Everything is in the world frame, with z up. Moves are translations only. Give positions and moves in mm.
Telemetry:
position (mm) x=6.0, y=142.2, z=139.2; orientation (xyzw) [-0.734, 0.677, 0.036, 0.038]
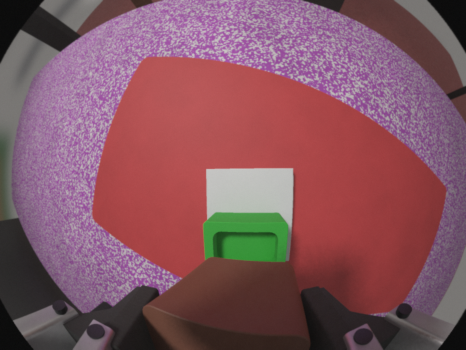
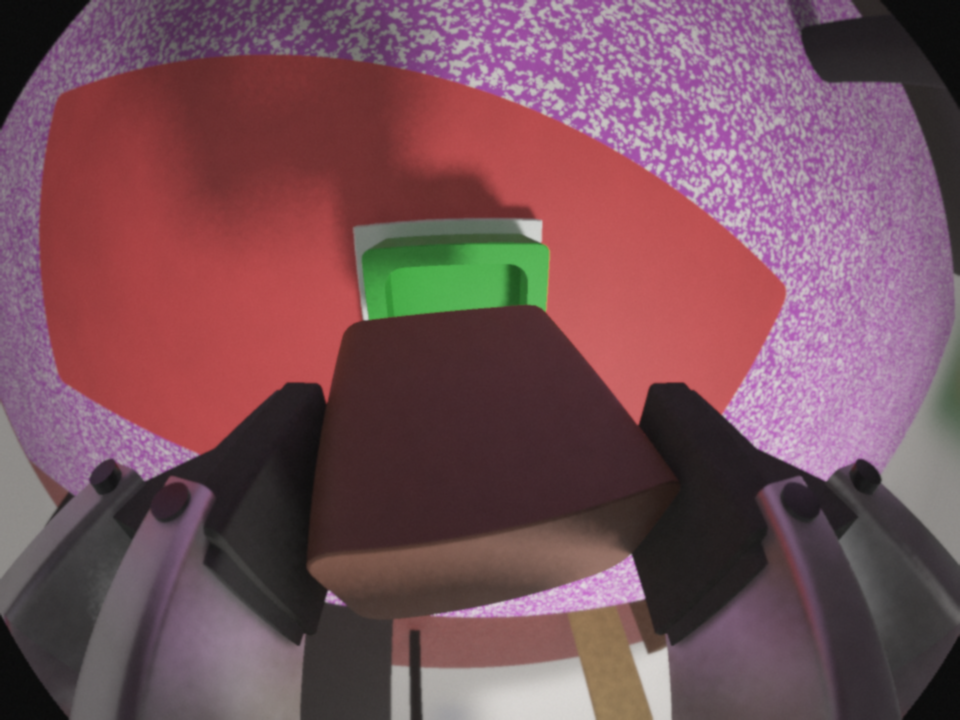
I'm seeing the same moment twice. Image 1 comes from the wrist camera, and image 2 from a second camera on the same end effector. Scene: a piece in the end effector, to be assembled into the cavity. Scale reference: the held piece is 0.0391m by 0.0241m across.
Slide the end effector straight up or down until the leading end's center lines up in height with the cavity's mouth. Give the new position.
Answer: x=6.0, y=142.2, z=103.6

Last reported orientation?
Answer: [-0.734, 0.677, 0.036, 0.038]

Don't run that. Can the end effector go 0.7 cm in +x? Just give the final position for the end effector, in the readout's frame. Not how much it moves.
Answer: x=13.0, y=142.2, z=139.2
